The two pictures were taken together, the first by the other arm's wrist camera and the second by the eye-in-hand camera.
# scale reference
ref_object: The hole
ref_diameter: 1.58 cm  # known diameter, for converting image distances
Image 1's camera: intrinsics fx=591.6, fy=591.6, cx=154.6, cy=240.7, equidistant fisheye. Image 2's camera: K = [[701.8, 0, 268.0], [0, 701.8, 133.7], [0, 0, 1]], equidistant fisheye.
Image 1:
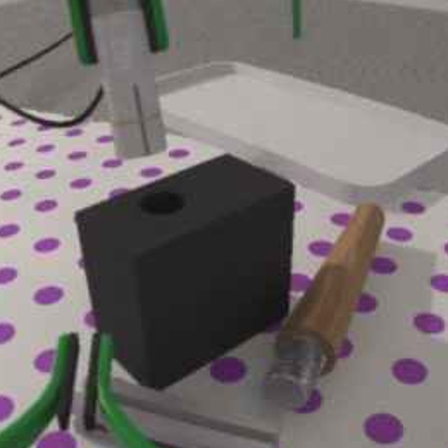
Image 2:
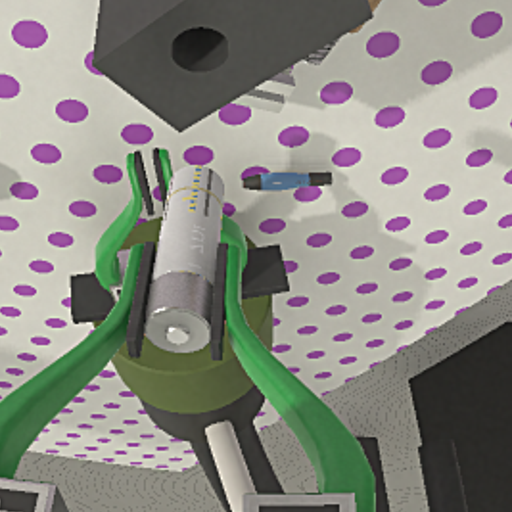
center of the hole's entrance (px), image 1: (162, 202)
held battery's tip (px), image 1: (142, 154)
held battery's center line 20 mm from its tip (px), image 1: (129, 82)
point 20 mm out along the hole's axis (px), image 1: (157, 147)
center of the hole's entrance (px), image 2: (200, 50)
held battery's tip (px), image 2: (197, 186)
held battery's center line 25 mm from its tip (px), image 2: (188, 251)
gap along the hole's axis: 27.9 mm
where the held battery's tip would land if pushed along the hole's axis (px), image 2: (193, 109)
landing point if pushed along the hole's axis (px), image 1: (150, 239)
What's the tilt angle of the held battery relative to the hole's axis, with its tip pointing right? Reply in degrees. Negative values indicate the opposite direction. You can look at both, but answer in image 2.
6
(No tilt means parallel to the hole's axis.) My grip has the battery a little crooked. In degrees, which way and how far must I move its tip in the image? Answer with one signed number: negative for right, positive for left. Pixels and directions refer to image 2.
6°
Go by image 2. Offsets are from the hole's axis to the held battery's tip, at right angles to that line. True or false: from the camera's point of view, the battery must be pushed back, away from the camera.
False
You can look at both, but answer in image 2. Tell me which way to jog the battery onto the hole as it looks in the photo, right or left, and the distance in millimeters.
Right, 2.5 millimeters
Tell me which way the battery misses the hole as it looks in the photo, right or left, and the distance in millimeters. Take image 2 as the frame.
Left, 2.5 millimeters
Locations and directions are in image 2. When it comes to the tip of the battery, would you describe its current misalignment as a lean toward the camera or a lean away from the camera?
Away
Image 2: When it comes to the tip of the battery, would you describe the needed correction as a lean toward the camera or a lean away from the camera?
Toward
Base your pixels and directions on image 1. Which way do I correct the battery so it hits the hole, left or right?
right
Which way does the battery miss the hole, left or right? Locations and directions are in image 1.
left
